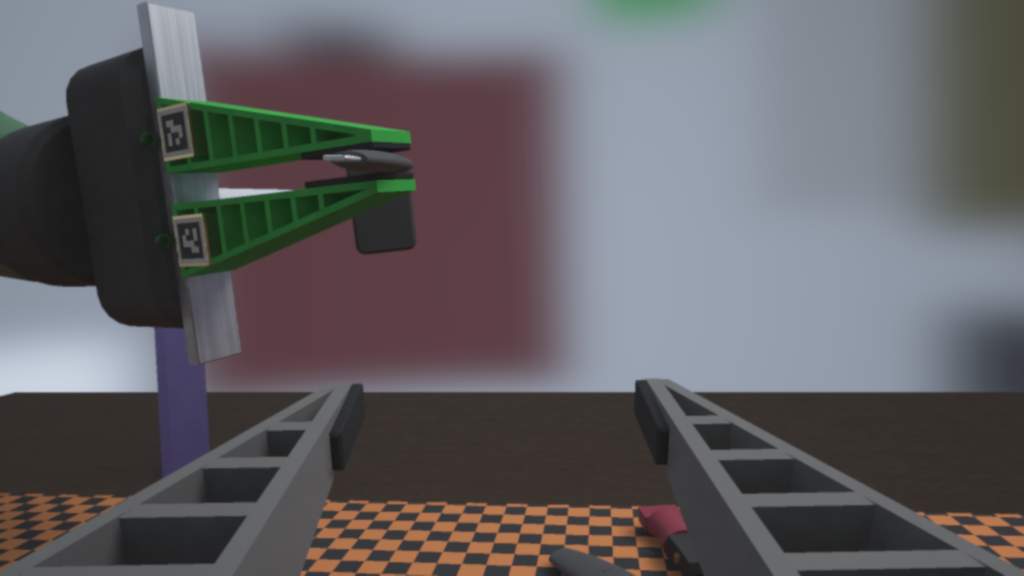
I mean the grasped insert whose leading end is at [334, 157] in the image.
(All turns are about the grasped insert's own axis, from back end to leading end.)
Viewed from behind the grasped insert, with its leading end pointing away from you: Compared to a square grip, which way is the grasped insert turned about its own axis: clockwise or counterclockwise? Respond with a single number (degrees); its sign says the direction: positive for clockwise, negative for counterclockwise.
-6.1
